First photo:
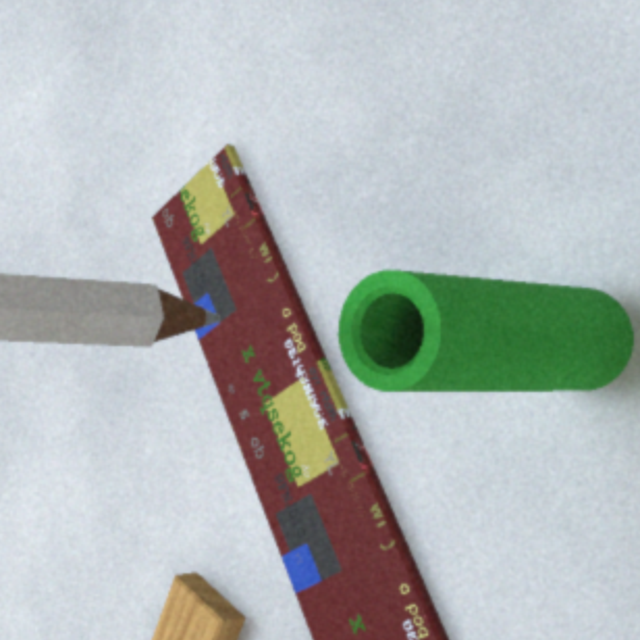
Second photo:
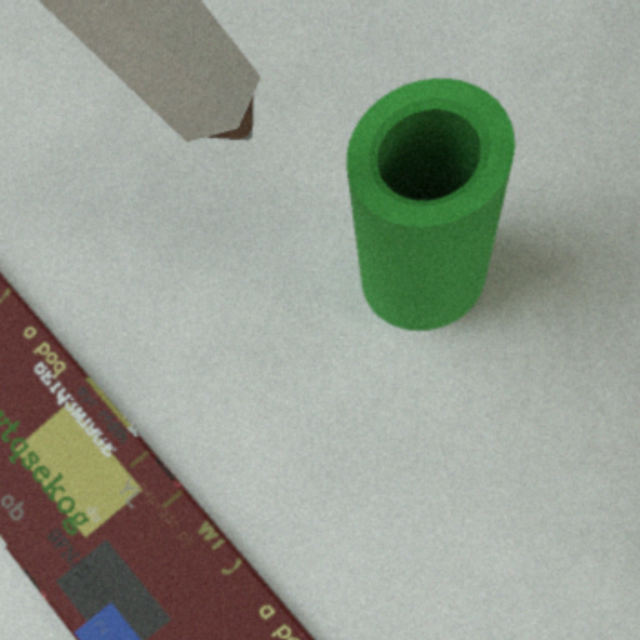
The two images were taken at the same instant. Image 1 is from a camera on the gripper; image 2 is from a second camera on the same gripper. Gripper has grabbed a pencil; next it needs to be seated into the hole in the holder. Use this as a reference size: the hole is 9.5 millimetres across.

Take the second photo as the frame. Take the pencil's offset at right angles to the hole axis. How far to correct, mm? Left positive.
-16 mm
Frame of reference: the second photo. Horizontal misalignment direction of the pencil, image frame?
left
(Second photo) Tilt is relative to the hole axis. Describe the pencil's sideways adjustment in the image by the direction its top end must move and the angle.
Right, 10°
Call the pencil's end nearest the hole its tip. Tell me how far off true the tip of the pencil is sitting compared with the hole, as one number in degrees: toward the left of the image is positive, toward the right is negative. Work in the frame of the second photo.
-10°
